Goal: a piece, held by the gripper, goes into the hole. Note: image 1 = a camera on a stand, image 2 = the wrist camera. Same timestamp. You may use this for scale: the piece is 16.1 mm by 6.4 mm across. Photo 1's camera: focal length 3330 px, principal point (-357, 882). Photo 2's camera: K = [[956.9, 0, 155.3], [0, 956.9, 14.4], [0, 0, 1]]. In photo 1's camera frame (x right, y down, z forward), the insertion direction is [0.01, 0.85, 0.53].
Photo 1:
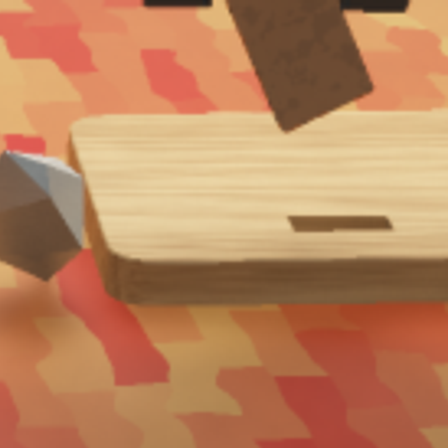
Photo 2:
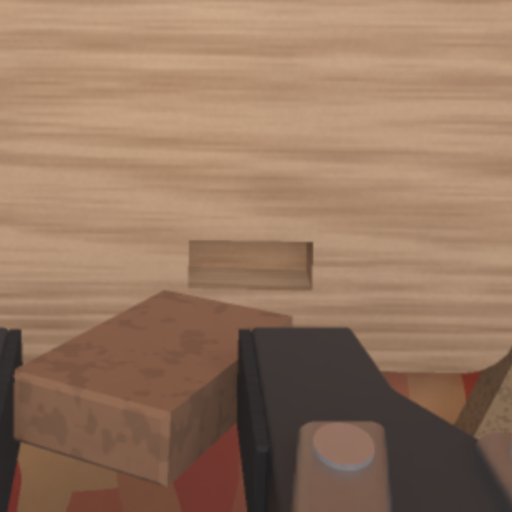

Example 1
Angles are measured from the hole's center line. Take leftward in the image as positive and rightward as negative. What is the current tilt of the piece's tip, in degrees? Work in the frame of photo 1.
-27°
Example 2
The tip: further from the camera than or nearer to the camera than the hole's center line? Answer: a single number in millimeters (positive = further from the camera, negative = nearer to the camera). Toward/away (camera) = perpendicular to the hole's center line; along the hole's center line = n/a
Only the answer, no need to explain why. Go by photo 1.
0
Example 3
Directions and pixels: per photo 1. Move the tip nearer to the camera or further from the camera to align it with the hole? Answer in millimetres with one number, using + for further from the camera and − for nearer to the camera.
0
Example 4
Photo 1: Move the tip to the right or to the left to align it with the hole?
right
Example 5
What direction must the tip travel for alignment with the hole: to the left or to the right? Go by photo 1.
right
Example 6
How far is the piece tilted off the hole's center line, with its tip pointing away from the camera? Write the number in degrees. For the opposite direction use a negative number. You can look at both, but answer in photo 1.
-5
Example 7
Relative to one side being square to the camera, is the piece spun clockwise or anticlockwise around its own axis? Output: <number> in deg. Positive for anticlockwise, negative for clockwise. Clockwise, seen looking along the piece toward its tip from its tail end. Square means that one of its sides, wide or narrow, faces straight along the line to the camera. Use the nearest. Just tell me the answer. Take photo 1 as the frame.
4
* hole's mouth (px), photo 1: (340, 223)
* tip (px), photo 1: (327, 110)
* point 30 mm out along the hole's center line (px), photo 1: (358, 48)
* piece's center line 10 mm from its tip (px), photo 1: (303, 54)
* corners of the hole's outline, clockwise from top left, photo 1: (286, 216), (386, 215), (394, 230), (293, 231)
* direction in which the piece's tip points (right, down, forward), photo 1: [0.45, 0.83, 0.33]
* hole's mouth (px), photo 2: (250, 265)
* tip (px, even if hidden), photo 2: (226, 328)
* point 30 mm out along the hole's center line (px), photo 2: (267, 390)
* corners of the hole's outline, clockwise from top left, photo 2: (188, 239), (313, 242), (311, 290), (188, 288)
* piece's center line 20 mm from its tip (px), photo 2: (144, 385)
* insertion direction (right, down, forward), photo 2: [0.04, -0.18, 0.98]
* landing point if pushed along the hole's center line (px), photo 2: (221, 257)
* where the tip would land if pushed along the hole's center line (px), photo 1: (316, 221)
